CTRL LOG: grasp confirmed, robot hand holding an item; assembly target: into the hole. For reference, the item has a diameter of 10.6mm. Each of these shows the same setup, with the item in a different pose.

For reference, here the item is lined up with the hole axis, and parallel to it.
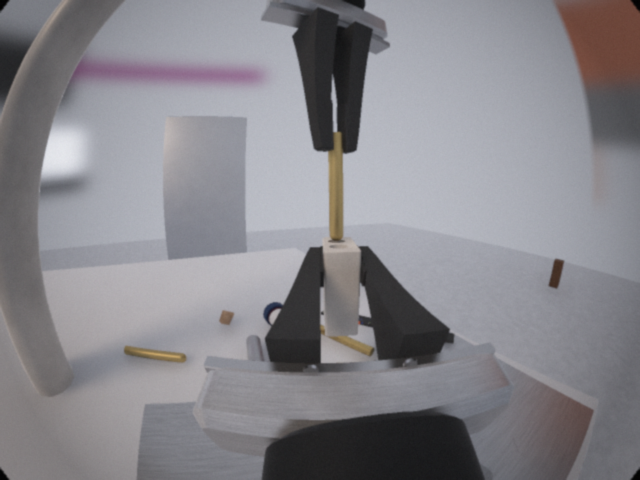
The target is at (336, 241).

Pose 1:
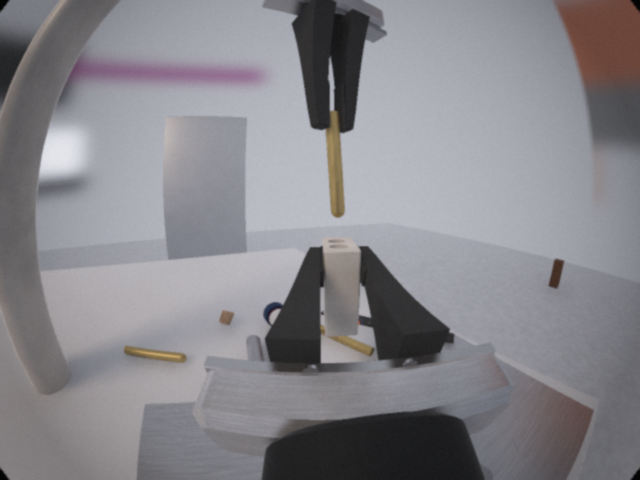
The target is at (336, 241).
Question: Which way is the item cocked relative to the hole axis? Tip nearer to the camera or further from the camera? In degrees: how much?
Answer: Further, 1.7 degrees

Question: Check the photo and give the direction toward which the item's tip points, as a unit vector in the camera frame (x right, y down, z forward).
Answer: [0.07, 0.97, 0.22]

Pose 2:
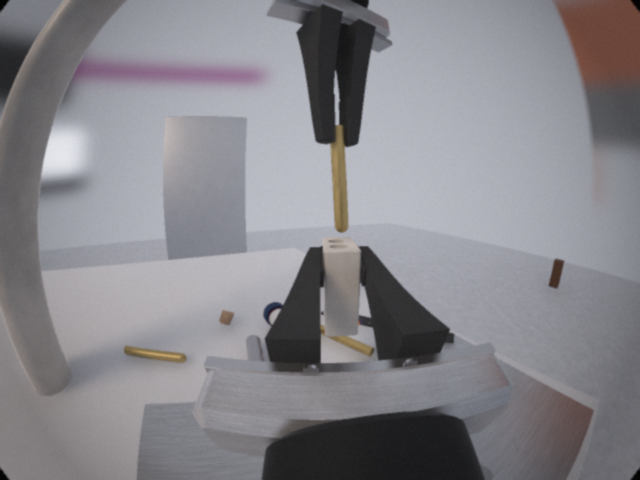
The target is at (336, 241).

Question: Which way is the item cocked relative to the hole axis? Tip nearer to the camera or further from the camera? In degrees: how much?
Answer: Further, 1.3 degrees

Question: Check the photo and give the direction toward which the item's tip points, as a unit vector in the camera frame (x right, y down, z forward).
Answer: [0.06, 0.98, 0.21]

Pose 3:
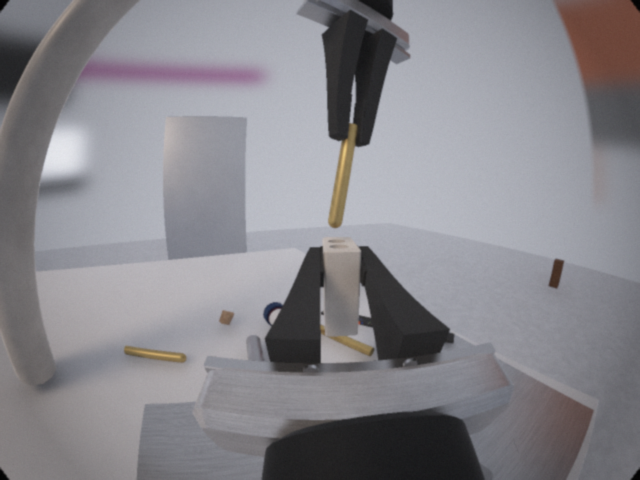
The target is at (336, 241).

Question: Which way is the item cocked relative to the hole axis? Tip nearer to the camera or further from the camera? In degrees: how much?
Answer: Nearer, 7.4 degrees

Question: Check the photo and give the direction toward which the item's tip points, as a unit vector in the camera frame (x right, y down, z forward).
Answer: [-0.17, 0.98, 0.07]

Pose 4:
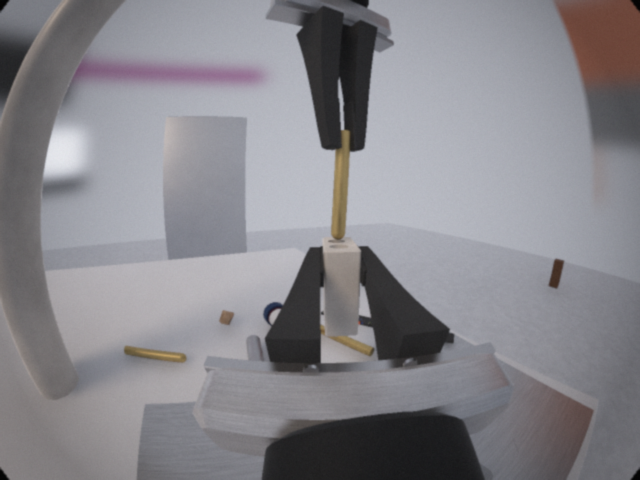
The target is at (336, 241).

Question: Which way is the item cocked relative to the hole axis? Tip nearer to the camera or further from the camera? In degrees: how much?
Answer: Nearer, 1.6 degrees

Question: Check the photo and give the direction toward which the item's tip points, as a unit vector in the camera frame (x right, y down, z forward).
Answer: [-0.05, 0.98, 0.17]

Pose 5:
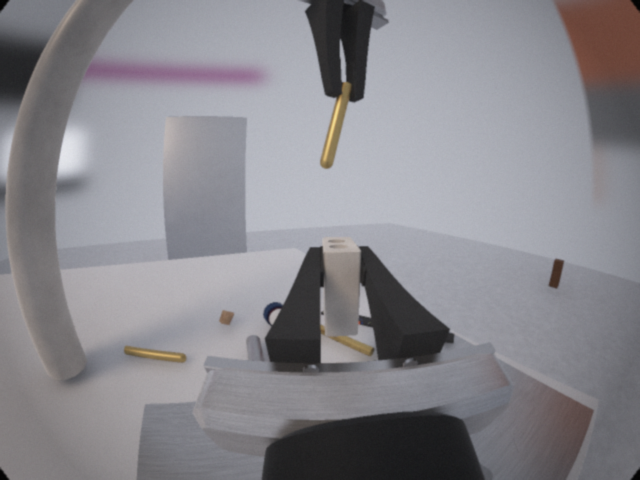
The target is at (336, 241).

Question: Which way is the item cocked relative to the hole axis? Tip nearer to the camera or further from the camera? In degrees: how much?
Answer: Nearer, 8.6 degrees

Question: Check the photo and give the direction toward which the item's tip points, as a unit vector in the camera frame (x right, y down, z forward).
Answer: [-0.23, 0.97, 0.05]

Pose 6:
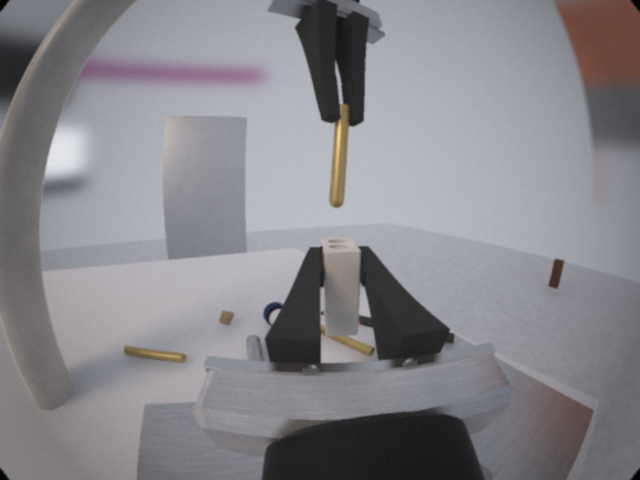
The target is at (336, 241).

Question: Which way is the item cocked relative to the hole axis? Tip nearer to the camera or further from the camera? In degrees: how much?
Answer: Nearer, 9.9 degrees

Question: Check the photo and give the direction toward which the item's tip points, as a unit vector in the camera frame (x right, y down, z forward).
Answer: [-0.08, 1.00, 0.03]

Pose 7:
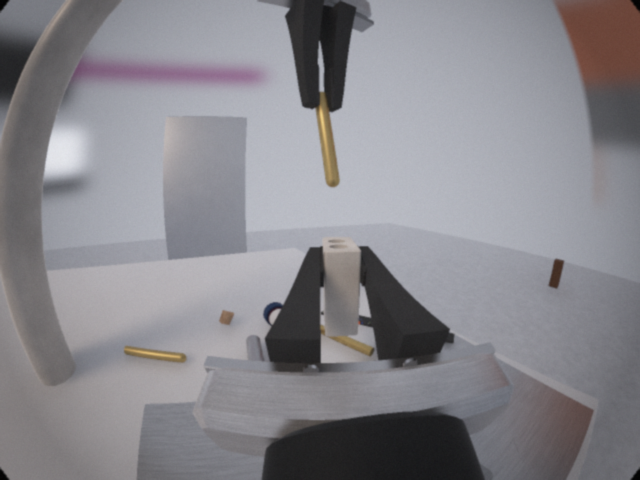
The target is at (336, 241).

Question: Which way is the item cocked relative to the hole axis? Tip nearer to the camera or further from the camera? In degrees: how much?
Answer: Nearer, 8.8 degrees

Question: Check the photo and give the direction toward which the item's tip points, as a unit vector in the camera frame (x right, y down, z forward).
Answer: [0.13, 0.99, 0.03]
